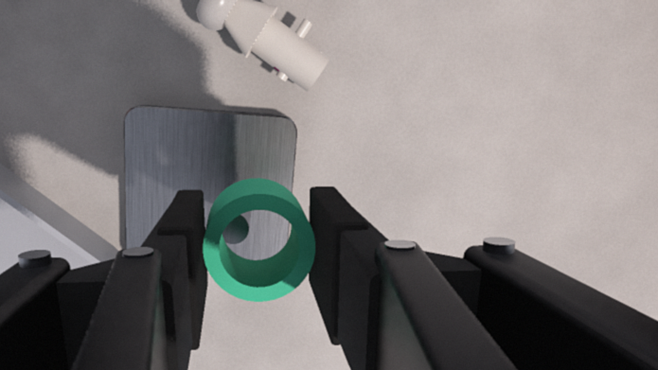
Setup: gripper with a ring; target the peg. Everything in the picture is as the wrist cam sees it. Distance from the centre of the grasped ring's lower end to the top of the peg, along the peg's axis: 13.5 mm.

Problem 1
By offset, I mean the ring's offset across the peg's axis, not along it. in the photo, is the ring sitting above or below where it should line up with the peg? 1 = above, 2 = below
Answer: 1

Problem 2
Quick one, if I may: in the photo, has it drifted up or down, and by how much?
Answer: Up, 4.1 mm

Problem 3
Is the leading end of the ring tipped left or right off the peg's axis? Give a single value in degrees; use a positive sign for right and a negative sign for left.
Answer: -3

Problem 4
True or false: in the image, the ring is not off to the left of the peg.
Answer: True
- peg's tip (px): [232, 228]
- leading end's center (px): [256, 226]
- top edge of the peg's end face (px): [232, 212]
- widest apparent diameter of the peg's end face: 33 px
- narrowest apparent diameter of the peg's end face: 31 px
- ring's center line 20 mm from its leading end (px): [259, 247]
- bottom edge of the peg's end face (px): [232, 244]
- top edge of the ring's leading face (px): [256, 177]
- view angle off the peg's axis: 15 degrees
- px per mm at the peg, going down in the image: 3.3
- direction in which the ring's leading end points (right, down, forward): [-0.04, -0.33, 0.94]
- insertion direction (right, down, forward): [0.01, -0.34, 0.94]
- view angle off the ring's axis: 14 degrees
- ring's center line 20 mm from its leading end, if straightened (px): [254, 248]
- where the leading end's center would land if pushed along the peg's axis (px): [257, 215]
